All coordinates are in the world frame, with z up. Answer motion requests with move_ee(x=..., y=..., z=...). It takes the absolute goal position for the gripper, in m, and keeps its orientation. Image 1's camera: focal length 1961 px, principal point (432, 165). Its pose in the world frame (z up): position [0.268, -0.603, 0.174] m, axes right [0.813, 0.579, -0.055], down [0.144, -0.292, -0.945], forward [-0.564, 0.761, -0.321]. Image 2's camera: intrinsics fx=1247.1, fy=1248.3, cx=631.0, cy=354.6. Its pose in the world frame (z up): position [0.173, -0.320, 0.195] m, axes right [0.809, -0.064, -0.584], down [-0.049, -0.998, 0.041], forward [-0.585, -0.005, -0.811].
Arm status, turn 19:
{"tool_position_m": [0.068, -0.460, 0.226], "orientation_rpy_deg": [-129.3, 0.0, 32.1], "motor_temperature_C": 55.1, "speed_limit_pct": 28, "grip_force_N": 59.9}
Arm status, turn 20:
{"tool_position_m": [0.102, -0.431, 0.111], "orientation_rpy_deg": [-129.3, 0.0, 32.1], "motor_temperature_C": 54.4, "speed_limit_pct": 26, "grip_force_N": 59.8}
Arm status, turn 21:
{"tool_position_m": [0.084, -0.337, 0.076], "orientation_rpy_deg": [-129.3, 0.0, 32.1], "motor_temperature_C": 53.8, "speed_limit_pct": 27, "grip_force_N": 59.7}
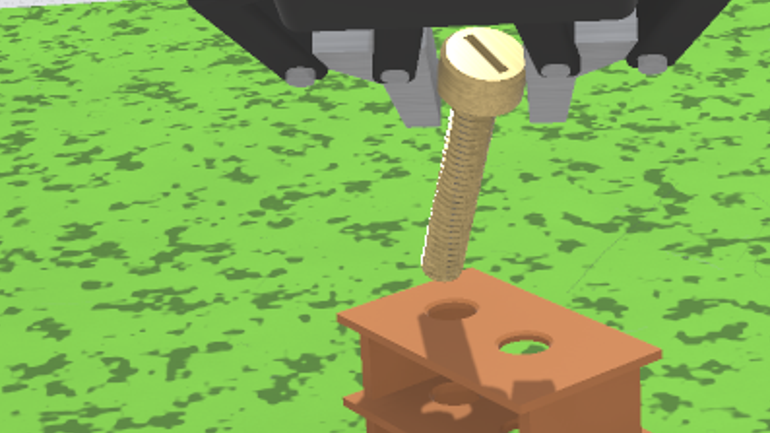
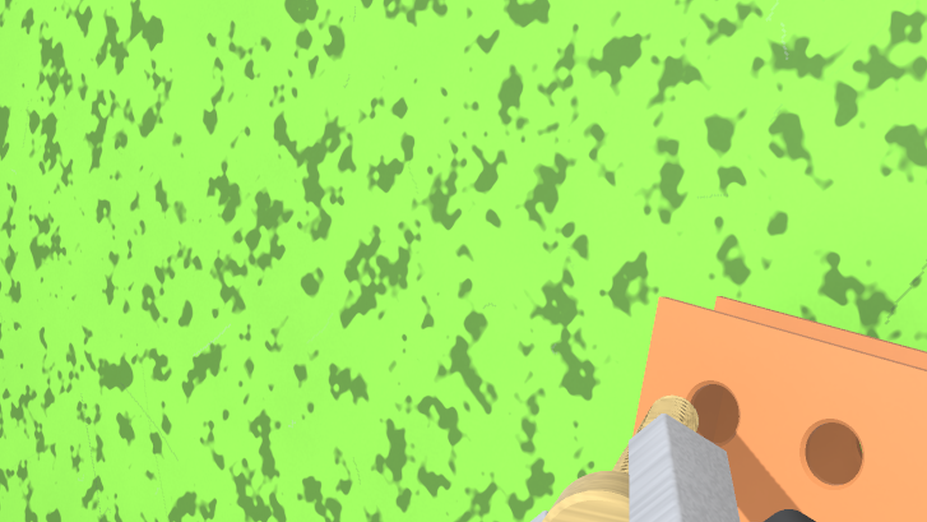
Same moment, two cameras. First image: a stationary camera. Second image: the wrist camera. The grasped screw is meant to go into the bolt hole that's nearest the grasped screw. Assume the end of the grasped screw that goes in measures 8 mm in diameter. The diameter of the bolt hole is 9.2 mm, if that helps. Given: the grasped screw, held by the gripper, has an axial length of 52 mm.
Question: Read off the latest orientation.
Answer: [-129.3, 0.0, 32.1]
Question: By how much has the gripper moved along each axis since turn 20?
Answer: [-0.018, 0.094, -0.035]
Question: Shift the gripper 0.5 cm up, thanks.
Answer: move_ee(x=0.084, y=-0.337, z=0.081)
